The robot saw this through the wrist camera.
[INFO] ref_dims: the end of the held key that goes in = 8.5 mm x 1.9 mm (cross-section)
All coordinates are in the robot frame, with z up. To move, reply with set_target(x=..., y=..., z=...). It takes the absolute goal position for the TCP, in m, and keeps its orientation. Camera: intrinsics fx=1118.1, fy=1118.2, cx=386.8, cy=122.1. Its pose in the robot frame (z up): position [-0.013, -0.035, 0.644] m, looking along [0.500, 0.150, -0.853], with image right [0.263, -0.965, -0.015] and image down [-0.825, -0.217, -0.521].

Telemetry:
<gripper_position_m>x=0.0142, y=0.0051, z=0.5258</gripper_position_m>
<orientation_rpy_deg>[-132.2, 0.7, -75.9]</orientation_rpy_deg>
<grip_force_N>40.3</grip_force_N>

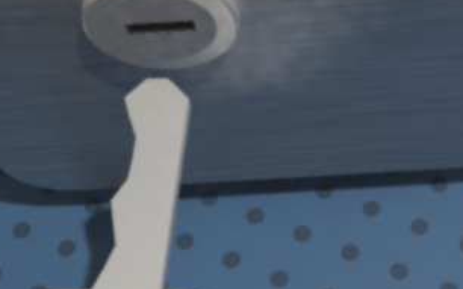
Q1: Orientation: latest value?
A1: [-132.2, 0.7, -75.9]
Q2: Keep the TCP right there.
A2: set_target(x=0.0142, y=0.0051, z=0.5258)
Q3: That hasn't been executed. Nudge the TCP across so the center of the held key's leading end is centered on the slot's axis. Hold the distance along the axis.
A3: set_target(x=0.0142, y=0.0052, z=0.5258)
